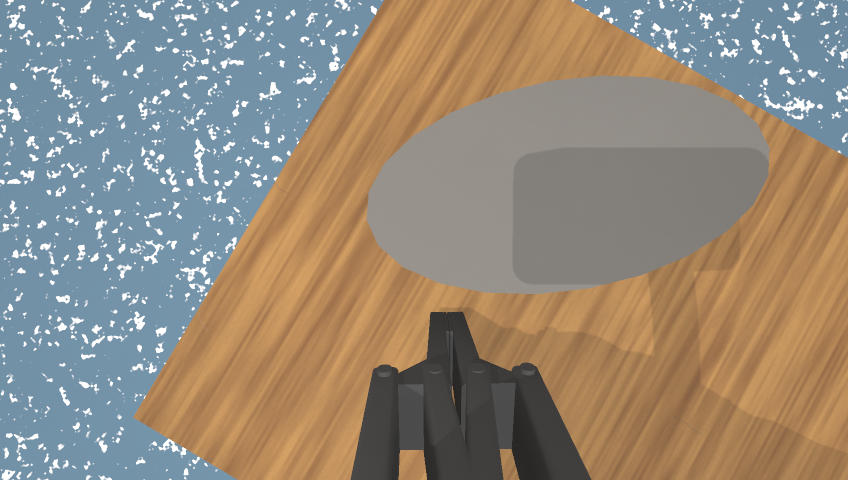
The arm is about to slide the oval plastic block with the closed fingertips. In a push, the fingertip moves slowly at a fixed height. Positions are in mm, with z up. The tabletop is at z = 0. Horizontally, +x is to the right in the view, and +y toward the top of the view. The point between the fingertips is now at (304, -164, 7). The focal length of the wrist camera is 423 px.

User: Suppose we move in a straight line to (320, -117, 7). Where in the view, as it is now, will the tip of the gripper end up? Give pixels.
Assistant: (484, 225)

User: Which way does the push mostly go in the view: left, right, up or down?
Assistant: up

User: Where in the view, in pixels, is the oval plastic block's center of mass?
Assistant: (549, 193)

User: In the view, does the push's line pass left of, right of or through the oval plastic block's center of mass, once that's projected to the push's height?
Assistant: Left of it

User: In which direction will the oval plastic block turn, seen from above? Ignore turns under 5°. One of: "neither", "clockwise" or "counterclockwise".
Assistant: clockwise

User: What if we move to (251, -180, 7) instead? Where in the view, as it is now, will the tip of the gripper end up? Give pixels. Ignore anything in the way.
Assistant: (318, 378)

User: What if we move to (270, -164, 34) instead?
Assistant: (355, 352)
